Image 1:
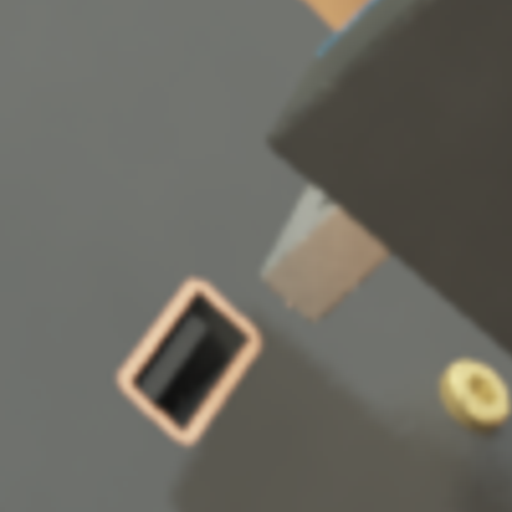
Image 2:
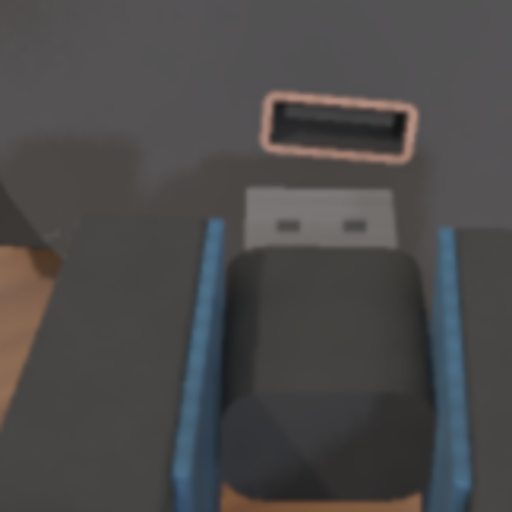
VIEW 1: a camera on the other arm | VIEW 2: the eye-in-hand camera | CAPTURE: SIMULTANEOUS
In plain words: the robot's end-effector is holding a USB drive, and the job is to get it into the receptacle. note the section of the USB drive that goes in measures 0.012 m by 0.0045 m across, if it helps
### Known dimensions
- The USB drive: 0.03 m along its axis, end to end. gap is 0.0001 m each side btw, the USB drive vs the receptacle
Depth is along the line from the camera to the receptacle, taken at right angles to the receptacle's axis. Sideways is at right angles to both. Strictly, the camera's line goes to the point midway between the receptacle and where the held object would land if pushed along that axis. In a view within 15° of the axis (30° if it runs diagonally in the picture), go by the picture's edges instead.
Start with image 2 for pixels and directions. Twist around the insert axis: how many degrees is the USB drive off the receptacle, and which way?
4.0°, counterclockwise
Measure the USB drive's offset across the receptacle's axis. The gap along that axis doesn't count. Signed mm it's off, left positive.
1.7 mm
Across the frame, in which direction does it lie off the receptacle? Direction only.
left
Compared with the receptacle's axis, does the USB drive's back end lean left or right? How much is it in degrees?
1.7° right
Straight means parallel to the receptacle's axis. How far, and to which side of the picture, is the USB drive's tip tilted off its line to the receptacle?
1.7° to the left
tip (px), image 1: [312, 251]
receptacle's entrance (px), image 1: [190, 360]
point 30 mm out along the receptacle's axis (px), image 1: [485, 86]
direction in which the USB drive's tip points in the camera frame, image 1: [-0.64, 0.53, 0.56]
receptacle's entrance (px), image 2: [338, 127]
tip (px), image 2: [318, 210]
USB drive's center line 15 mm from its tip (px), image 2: [323, 319]
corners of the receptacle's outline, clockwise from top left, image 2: [272, 98], [410, 110], [403, 156], [268, 144]
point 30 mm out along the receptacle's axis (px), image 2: [340, 330]
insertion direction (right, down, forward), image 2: [-0.01, -0.58, 0.82]
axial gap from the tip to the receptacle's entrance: 13.8 mm
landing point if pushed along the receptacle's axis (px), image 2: [319, 126]
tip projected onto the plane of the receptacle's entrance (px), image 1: [180, 374]
